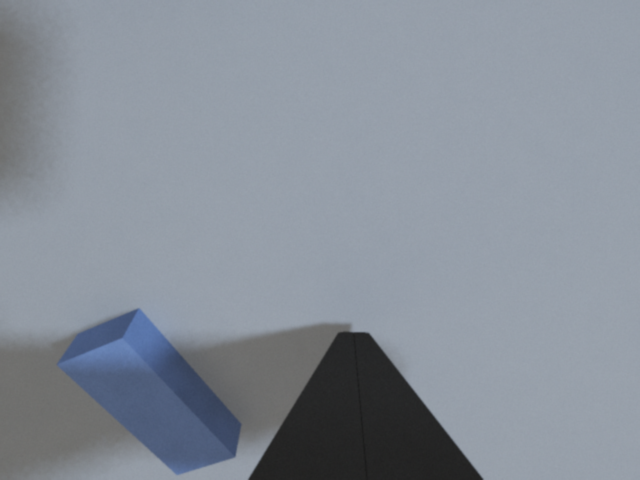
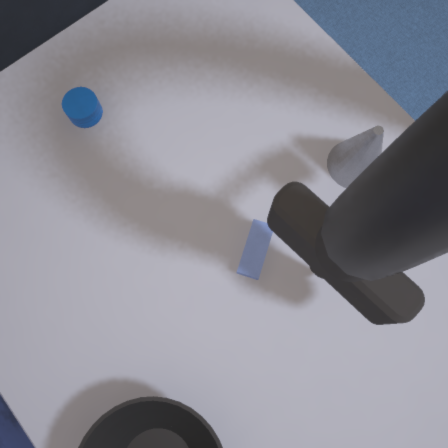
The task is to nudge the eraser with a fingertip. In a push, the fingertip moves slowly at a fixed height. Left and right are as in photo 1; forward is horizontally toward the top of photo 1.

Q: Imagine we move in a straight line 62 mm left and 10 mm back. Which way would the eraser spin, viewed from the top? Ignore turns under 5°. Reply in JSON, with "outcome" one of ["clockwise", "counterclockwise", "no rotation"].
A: {"outcome": "counterclockwise"}

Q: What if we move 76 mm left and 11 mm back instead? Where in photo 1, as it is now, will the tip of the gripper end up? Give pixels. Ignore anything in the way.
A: [92, 363]
